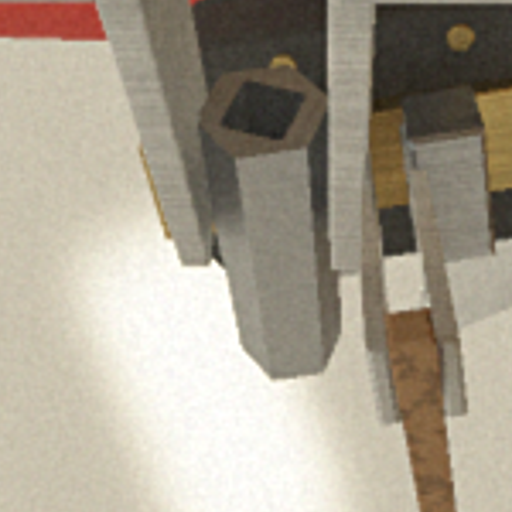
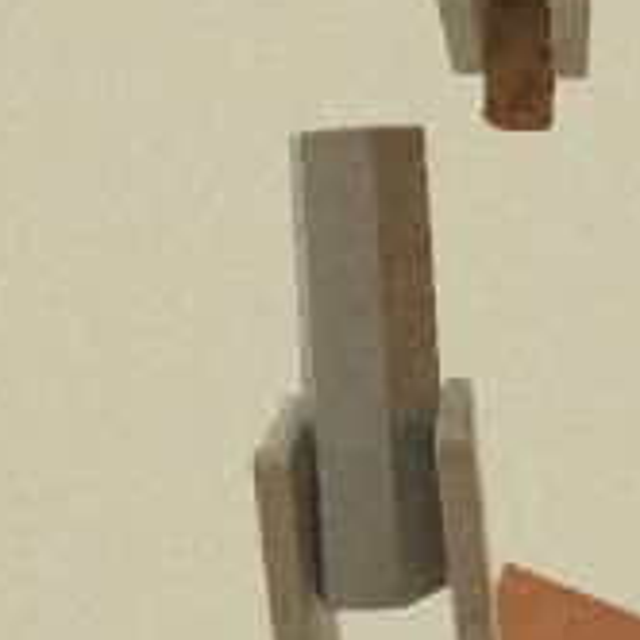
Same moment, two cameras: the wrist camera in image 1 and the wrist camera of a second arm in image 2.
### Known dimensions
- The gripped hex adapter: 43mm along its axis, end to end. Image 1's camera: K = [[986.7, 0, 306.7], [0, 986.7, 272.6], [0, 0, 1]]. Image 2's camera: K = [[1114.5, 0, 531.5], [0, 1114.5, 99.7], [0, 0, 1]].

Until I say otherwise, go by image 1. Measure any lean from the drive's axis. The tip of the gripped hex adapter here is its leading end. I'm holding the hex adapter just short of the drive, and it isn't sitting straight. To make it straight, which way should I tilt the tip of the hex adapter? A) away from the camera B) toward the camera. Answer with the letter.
B
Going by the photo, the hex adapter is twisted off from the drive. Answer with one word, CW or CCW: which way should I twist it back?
CCW
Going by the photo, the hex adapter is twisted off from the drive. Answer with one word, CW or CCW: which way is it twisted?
CW
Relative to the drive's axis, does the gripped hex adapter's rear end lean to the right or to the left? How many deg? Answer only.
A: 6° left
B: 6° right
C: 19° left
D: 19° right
B
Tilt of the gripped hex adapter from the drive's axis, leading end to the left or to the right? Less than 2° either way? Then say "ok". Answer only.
Left
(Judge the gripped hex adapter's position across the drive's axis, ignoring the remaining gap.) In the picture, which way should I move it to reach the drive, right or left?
right
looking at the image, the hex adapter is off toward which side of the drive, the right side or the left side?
the left side
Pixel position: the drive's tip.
(409, 326)
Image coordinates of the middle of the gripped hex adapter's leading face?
(291, 340)
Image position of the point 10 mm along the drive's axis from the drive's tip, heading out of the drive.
(402, 281)
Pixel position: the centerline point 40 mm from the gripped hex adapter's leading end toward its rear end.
(265, 128)
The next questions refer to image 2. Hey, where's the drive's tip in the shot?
(518, 128)
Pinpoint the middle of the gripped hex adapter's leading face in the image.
(355, 130)
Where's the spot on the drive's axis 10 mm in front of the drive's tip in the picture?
(513, 234)
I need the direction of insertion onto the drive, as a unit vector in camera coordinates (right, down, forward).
[0.05, -0.99, 0.10]
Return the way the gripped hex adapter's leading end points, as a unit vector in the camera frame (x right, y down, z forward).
[-0.07, -0.99, 0.07]
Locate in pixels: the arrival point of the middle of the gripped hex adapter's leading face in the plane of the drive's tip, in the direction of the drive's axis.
(356, 122)
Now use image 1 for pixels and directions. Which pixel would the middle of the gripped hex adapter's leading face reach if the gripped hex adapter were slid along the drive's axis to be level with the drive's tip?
(292, 343)
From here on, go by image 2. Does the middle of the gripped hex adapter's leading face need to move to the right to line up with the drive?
Yes
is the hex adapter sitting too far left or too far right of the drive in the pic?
too far left
